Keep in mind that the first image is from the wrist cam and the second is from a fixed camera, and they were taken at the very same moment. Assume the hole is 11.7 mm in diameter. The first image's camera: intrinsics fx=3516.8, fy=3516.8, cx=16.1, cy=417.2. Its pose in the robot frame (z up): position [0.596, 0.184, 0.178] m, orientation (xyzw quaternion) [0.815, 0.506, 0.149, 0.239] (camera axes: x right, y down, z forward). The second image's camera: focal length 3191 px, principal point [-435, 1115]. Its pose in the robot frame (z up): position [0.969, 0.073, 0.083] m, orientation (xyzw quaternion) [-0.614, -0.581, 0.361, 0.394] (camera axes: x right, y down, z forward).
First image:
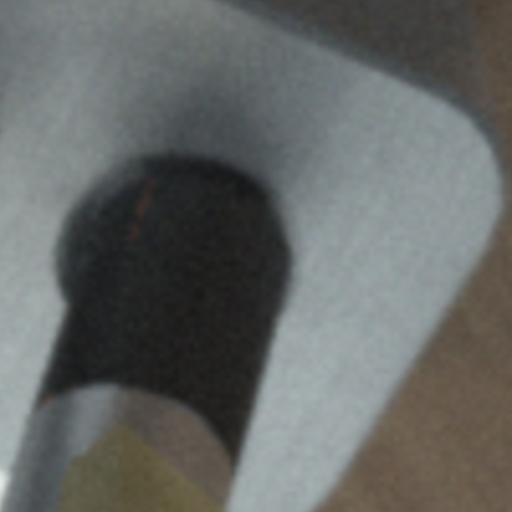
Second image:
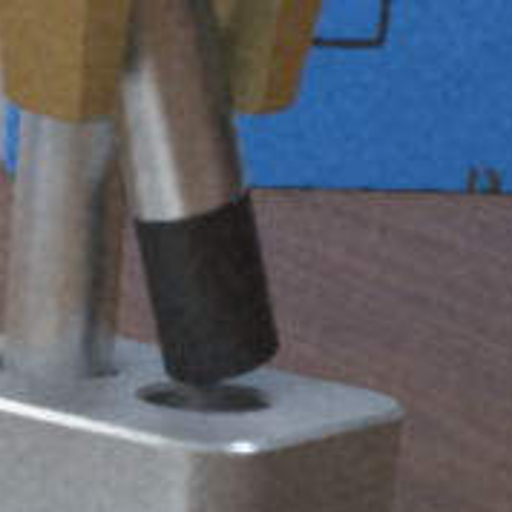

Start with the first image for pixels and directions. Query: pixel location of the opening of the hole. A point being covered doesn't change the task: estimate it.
[178, 259]
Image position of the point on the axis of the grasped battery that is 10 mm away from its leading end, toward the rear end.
[152, 381]
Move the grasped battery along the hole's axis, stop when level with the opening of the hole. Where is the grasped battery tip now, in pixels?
[191, 220]
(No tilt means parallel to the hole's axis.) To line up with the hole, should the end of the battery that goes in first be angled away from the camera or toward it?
away
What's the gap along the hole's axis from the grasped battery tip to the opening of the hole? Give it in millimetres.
3 mm
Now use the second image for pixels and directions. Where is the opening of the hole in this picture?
[207, 396]
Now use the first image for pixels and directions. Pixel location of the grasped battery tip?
[194, 246]
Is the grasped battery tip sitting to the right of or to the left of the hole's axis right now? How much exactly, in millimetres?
1 mm right
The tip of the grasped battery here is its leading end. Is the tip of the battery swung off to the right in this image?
Yes.
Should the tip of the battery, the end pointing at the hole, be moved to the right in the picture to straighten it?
No
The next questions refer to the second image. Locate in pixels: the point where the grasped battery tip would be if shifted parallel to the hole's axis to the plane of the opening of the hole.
[219, 392]
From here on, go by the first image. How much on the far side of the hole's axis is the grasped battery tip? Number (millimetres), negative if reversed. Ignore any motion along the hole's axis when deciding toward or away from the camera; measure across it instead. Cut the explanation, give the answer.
-2
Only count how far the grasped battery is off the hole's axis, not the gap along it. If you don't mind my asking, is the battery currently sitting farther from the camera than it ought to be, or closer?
closer
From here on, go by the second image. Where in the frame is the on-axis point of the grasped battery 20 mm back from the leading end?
[180, 152]
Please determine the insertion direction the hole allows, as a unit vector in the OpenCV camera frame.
[-0.01, 0.90, 0.43]
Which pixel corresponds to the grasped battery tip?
[222, 362]
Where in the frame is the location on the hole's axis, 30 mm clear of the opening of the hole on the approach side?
[242, 54]
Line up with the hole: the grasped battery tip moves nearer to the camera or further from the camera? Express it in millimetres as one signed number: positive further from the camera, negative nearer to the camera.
-2
